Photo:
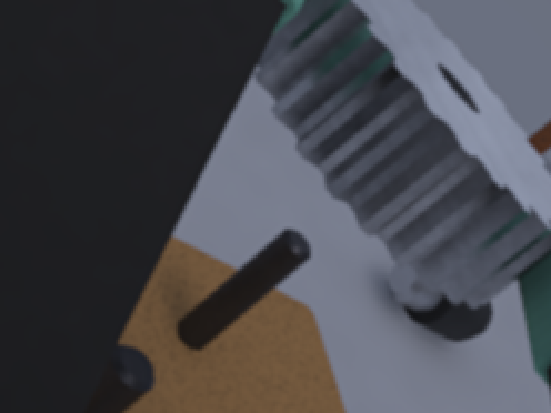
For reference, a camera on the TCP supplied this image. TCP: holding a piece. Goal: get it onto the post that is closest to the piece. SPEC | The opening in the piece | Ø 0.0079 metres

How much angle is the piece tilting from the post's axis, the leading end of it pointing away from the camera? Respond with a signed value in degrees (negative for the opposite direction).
-2

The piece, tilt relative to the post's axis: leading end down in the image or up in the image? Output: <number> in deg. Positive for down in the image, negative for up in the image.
-1

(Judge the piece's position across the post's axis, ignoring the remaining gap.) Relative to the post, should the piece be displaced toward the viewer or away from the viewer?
Toward the viewer

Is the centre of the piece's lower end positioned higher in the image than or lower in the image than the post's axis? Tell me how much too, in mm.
Higher, 0.3 mm

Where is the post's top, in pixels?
(137, 364)

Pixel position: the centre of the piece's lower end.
(372, 159)

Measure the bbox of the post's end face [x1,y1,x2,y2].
[120, 345, 154, 382]

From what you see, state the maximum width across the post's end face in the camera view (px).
44 px

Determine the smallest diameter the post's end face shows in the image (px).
24 px

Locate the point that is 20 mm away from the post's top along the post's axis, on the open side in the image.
(245, 272)

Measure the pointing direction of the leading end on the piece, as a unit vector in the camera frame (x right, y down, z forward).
[-0.75, 0.62, 0.22]

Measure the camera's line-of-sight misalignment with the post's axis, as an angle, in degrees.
58°

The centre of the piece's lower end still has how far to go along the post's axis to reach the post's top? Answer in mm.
41.5 mm

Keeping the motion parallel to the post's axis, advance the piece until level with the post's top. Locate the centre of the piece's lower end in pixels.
(144, 355)

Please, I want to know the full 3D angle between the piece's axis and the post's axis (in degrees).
2°
